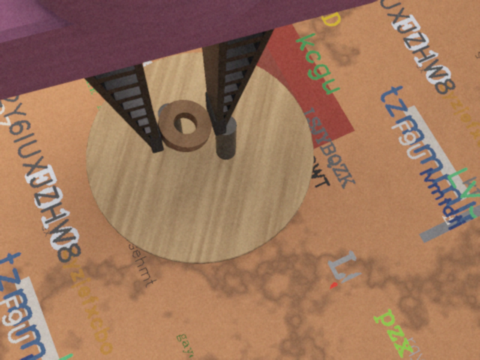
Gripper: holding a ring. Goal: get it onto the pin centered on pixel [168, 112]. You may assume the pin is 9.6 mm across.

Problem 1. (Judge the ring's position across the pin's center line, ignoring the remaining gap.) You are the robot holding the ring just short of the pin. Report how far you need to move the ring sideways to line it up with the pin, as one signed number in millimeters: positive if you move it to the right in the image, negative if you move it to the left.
-5.4 mm
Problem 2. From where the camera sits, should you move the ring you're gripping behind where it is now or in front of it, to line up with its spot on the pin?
Behind
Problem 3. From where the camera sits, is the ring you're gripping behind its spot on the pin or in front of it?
In front
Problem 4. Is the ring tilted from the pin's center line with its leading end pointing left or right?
Left
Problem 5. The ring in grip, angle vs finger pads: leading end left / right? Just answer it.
Left
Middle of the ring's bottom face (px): (183, 128)
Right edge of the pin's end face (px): (179, 111)
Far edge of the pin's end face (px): (167, 103)
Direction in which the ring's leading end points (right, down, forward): [-0.21, 0.40, 0.89]
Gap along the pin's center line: 2.3 mm
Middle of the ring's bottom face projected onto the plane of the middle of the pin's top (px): (184, 131)
